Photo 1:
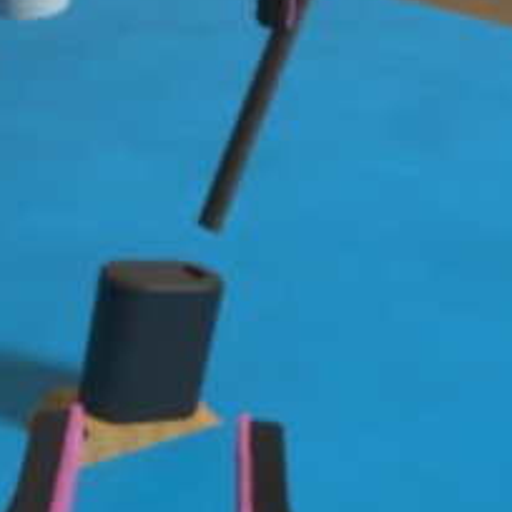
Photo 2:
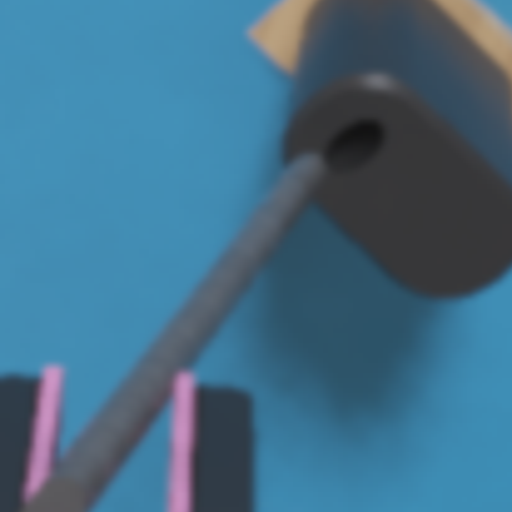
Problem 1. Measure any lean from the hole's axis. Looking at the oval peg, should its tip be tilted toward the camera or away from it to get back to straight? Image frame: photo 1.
away
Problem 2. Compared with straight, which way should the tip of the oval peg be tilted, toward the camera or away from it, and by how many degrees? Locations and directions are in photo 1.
Away from the camera, 8°
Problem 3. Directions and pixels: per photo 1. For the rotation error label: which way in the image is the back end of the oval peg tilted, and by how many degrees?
Right, 9°
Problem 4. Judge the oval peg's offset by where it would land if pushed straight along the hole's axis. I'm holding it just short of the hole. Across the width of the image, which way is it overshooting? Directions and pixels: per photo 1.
To the right.
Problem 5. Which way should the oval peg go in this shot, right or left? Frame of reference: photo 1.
It should go left.
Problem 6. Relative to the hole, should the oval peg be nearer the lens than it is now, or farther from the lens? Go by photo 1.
Nearer
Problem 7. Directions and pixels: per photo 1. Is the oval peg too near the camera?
No
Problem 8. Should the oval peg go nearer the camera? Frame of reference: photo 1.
Yes
